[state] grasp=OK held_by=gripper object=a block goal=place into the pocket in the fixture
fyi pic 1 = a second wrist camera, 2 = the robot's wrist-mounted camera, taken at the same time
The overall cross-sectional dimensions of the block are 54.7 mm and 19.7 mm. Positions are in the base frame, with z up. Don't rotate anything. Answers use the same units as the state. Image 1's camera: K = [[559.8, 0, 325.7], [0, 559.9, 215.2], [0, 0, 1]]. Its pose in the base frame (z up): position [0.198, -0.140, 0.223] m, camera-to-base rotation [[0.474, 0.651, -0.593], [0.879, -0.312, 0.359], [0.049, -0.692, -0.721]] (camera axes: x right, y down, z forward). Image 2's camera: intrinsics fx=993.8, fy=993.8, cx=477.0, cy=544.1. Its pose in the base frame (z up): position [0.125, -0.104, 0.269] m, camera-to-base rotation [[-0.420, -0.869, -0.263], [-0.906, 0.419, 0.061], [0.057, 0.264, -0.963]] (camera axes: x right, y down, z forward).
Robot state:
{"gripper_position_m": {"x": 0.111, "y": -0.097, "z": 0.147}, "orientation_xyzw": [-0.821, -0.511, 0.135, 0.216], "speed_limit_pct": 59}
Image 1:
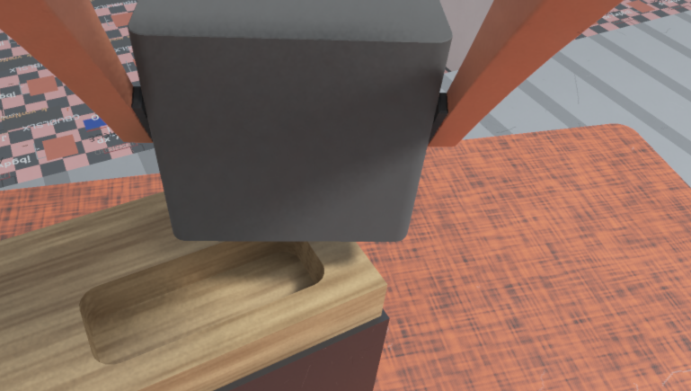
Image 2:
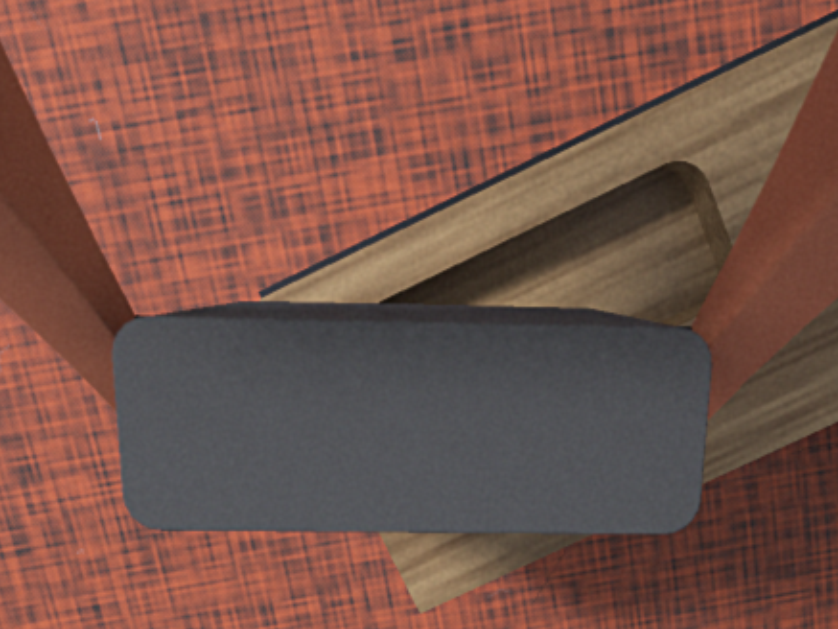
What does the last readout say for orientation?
[-0.821, -0.511, 0.135, 0.216]
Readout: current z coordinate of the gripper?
0.147
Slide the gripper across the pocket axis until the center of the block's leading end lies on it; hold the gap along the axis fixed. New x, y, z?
{"x": 0.111, "y": -0.120, "z": 0.147}
